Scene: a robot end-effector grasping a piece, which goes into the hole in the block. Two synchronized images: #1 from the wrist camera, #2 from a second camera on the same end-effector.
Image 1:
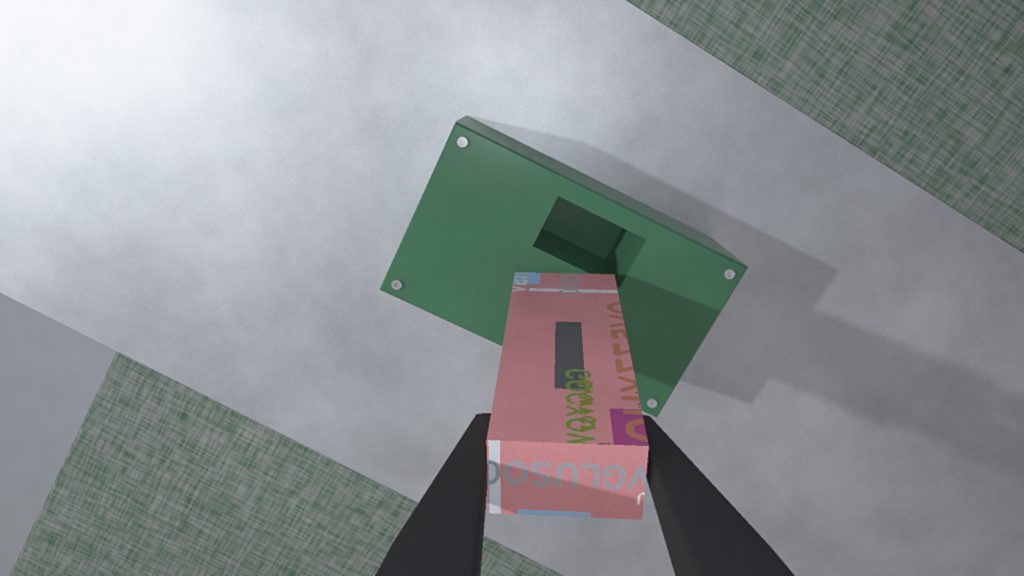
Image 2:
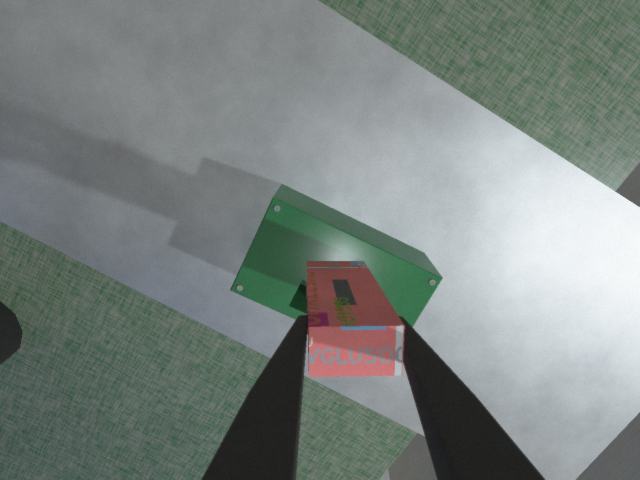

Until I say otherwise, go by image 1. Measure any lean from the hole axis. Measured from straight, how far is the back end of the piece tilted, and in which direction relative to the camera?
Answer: 5°, away from the camera
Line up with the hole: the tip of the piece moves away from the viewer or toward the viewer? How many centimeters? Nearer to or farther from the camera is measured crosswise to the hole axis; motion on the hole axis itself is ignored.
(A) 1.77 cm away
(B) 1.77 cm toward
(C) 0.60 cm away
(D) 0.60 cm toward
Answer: B
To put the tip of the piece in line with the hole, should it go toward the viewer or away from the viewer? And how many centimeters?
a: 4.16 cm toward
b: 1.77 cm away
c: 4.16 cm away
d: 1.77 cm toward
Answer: d
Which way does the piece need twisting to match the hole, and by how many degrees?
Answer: Clockwise, 26°
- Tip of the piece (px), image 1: (563, 299)
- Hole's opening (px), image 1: (589, 242)
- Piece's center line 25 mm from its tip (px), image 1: (563, 326)
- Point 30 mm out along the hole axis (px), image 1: (597, 261)
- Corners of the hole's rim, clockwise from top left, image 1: (558, 195), (646, 239), (619, 288), (532, 246)
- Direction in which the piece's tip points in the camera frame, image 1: [0.06, -0.38, 0.92]
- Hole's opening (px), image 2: (320, 304)
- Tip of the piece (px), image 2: (335, 276)
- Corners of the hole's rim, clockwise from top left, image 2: (302, 279), (352, 302), (338, 328), (288, 305)
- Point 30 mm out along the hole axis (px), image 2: (320, 325)
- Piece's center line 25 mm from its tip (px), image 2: (338, 287)
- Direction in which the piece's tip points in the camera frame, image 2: [-0.04, -0.18, 0.98]
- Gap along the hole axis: 0.36 cm
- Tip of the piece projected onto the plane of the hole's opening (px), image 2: (335, 274)
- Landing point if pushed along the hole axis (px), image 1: (563, 296)
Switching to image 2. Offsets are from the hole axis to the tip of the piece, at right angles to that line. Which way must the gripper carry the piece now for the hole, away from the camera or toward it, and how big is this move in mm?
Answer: Away from the camera, 21.4 mm.
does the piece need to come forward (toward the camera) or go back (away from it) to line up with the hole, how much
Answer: back, 21.4 mm
